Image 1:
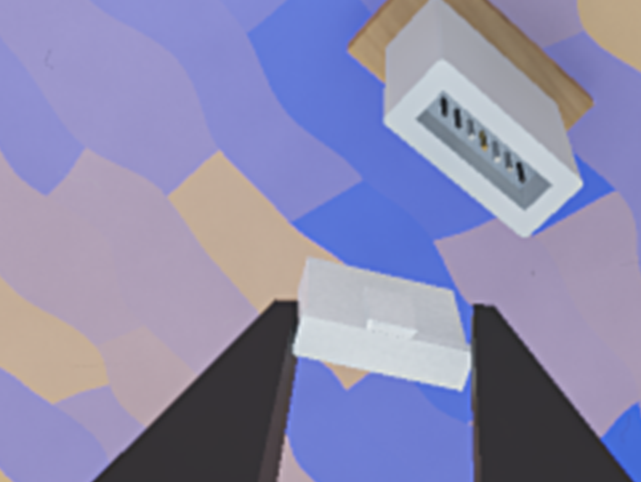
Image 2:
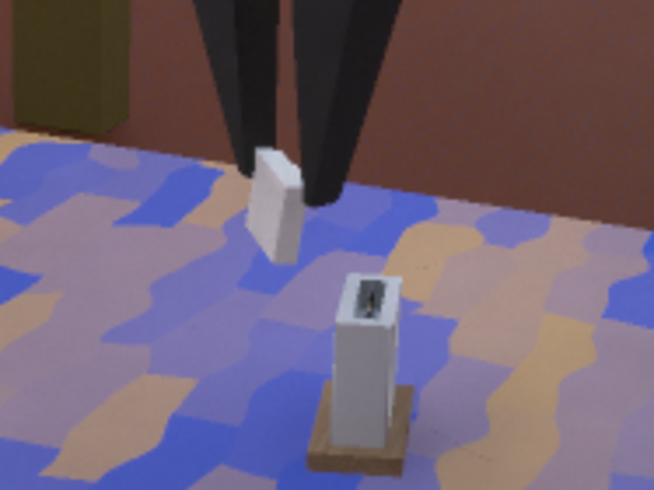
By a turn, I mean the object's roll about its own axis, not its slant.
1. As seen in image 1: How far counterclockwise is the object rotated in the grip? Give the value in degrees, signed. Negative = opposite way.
-16.1

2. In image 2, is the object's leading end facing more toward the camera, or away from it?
away
